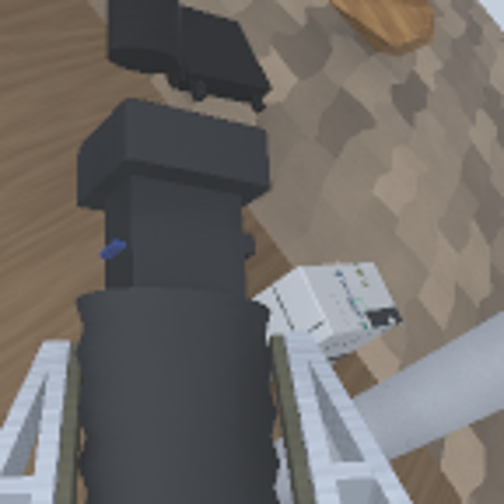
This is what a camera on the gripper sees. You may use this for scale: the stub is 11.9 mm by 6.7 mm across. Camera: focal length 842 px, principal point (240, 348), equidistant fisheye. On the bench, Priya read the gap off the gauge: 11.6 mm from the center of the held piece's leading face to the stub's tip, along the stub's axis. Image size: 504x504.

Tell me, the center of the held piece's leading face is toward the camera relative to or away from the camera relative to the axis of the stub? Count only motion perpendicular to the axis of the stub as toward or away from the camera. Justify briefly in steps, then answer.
Leading end at (171, 138), stub at (144, 61)
Gap along the axis ≈ 11.6 mm
Pushed straight on, it lands at (169, 71)
Its miss has a component of 11.3 px away from the camera
Scale that way ≈ 3.44 px/mm
Offset = 11.3 / 3.44 = 3.3 mm
Answer: Away
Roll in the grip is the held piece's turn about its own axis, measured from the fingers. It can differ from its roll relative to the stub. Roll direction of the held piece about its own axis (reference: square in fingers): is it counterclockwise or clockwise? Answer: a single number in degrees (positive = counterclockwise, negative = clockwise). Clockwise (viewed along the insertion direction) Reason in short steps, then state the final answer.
Across its leading end, its midline runs from (99, 123) to (237, 152)
Square in the fingers, that would run from (92, 141) to (249, 136)
So it's rolled about 29° clockwise
Answer: -29
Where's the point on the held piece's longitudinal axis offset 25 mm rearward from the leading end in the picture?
(176, 301)
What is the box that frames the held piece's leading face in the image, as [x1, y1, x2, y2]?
[75, 94, 270, 174]
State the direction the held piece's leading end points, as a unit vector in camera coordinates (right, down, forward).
[-0.05, -0.98, 0.21]
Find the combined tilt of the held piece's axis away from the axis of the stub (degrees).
0°
